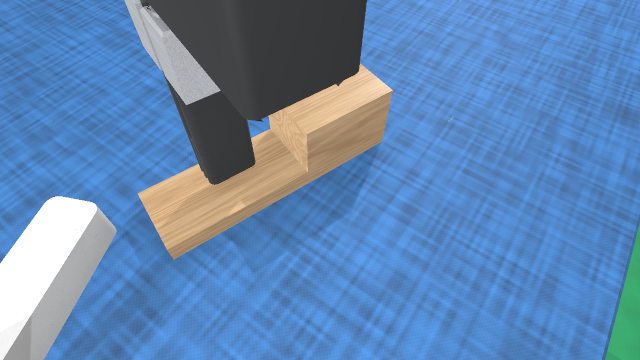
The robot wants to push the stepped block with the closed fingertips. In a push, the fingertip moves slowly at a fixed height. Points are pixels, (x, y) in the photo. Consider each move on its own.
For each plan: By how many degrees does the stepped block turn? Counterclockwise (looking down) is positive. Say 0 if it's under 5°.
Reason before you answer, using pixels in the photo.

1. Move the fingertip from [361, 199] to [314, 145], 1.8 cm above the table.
Center of mass: [301, 136]
Looking along the push, its line passes 0.1 cm right of the center of mass.
That leaves almost no lever to turn it.
Answer: 0

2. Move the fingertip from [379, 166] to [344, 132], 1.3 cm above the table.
Center of mass: [301, 136]
Looking along the push, its line passes 2.1 cm right of the center of mass.
Pushing on the right turns it counterclockwise.
Answer: 12

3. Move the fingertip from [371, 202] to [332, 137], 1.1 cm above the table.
Center of mass: [301, 136]
Looking along the push, its line passes 1.6 cm right of the center of mass.
Pushing on the right turns it counterclockwise.
Answer: 13

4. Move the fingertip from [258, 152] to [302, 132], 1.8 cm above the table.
Center of mass: [301, 136]
The line of the push goes through the center of mass.
That leaves almost no lever to turn it.
Answer: 0

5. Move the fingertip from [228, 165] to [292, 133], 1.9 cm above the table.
Center of mass: [301, 136]
Looking along the push, its line passes 0.1 cm left of the center of mass.
That leaves almost no lever to turn it.
Answer: 0

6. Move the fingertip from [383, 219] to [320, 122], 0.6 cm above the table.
Center of mass: [301, 136]
Looking along the push, its line passes 1.7 cm right of the center of mass.
Pushing on the right turns it counterclockwise.
Answer: 27
